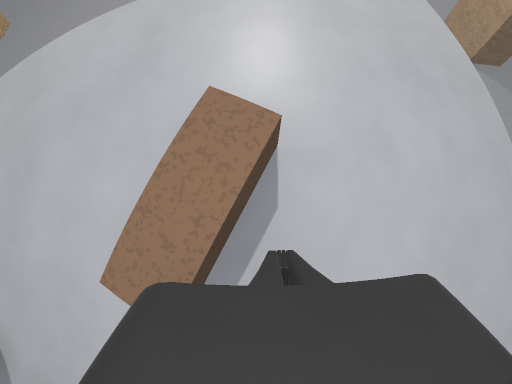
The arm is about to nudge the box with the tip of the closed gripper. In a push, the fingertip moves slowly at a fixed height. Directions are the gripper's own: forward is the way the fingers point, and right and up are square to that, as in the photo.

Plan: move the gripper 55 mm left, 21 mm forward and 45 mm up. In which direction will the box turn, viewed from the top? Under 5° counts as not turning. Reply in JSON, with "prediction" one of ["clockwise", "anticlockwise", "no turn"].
{"prediction": "anticlockwise"}

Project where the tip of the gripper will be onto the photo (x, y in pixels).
(184, 168)

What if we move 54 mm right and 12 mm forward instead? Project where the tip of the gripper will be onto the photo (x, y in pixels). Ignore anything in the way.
(366, 245)
